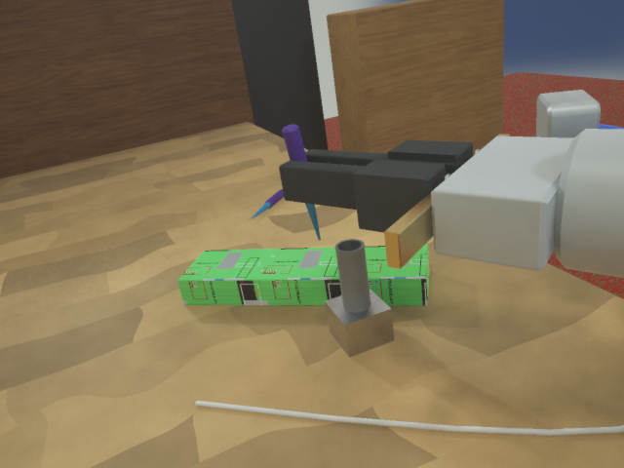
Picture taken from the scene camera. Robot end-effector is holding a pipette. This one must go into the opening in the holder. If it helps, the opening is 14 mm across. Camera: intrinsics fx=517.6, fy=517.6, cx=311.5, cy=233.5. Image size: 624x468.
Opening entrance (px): (349, 245)
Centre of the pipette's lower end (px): (319, 239)
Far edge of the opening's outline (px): (348, 240)
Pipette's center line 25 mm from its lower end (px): (309, 203)
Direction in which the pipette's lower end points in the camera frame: [0.22, 0.83, 0.52]
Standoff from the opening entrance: 4.7 mm
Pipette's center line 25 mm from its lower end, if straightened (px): (313, 200)
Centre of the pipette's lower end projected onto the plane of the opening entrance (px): (320, 246)

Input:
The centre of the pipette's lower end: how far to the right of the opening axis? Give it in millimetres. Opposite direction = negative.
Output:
-16.9

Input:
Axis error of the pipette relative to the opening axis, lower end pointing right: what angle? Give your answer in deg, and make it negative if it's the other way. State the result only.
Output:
+5

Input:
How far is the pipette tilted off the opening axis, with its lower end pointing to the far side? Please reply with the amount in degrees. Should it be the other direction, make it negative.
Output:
+7

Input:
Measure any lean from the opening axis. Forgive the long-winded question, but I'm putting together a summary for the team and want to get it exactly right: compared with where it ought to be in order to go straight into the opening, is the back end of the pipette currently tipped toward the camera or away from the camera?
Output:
Toward

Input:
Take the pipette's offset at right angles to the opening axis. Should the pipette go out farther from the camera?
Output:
No

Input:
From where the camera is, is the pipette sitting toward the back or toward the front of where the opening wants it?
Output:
back
